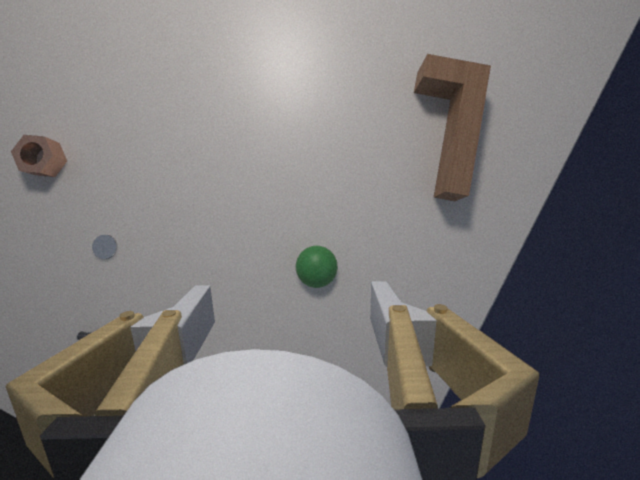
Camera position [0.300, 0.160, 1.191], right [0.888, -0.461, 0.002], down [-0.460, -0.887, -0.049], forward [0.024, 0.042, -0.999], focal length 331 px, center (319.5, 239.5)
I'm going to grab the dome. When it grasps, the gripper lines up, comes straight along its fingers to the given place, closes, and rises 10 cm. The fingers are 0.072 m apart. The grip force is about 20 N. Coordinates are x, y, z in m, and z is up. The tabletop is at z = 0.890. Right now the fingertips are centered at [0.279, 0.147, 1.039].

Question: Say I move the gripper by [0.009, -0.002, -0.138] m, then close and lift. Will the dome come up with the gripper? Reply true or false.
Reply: false
